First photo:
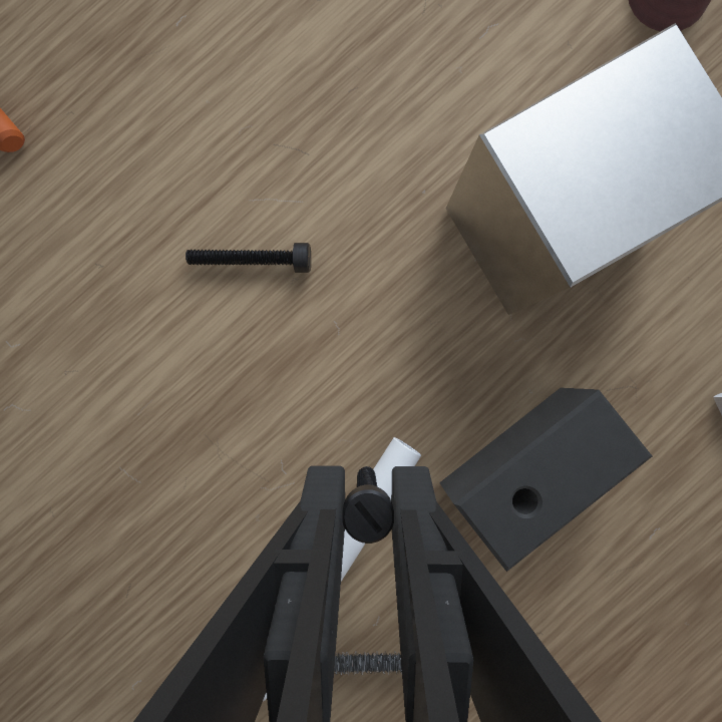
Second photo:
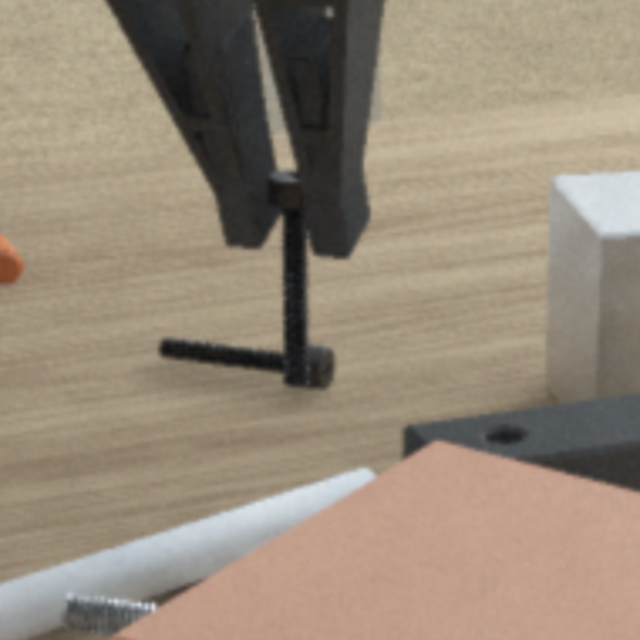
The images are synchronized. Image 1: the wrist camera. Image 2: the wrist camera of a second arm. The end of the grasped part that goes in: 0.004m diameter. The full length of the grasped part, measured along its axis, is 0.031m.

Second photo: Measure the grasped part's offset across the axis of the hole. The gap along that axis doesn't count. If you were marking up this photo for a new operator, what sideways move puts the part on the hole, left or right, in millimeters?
Right, 30 mm

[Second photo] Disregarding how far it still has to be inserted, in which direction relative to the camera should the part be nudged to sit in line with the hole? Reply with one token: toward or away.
toward

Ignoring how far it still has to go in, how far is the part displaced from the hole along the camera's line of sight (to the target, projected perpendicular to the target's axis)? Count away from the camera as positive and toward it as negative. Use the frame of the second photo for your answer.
+17 mm
